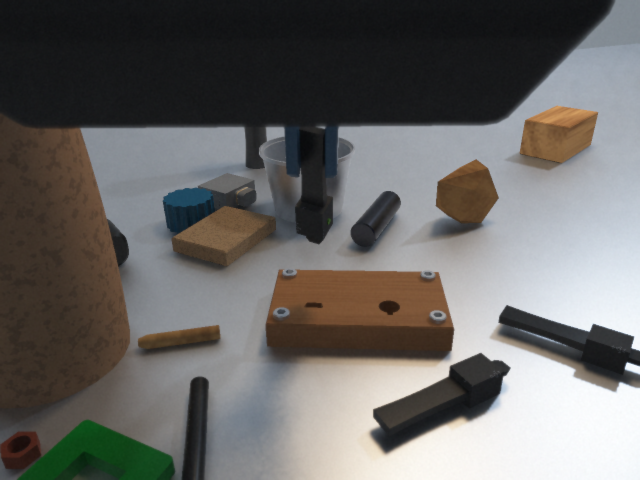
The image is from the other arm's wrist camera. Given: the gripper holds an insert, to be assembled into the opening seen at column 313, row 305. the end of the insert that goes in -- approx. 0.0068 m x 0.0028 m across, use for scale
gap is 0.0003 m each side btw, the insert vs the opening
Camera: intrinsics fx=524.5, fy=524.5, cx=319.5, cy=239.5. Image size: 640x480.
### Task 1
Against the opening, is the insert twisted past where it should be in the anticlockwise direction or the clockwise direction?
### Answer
clockwise
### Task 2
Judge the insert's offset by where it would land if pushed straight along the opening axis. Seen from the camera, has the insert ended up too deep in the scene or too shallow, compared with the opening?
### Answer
Too deep
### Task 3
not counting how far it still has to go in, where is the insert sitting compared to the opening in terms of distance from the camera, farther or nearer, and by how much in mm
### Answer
farther, 11 mm
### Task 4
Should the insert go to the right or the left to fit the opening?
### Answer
It should go to the left.
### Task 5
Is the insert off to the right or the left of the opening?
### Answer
It's off to the right.
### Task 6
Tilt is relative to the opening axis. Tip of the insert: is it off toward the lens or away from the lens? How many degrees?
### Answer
Away from the lens, 18°
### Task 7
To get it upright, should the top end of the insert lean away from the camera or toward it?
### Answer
away
